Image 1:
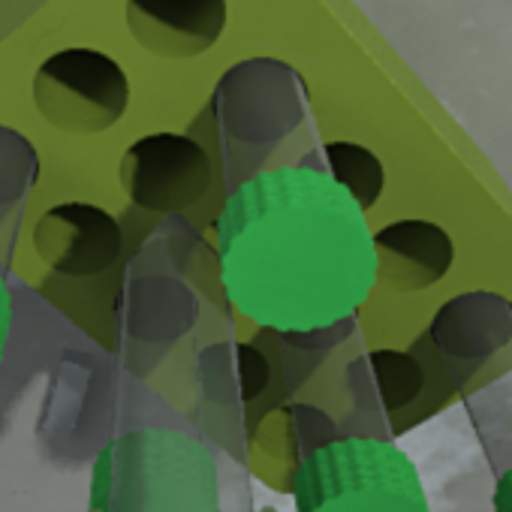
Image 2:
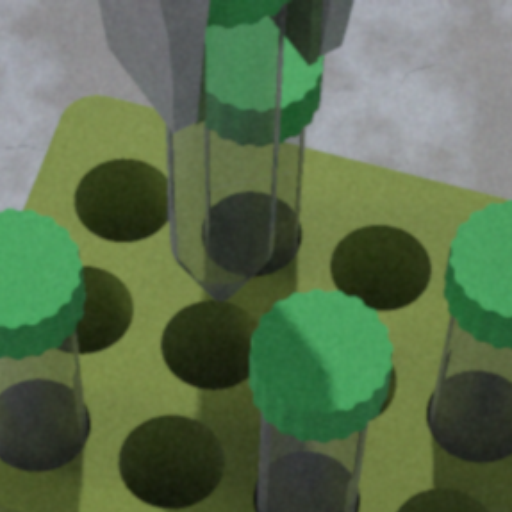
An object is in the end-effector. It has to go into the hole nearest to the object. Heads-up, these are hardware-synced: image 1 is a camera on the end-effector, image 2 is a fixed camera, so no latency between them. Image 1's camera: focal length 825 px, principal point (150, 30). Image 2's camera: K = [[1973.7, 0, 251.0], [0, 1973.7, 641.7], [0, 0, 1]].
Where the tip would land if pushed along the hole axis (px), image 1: (174, 173)
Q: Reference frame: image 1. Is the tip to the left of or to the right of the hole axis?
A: Right
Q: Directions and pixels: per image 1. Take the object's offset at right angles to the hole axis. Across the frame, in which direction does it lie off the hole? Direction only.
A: right
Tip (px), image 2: (221, 290)
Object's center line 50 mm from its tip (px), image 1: (180, 452)
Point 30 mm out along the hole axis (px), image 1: (165, 268)
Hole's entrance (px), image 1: (165, 173)
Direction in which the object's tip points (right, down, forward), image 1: [0.01, -0.39, 0.92]
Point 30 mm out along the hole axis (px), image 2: (212, 252)
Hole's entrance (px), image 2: (212, 344)
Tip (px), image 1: (175, 222)
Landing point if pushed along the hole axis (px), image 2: (220, 340)
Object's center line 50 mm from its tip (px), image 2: (223, 111)
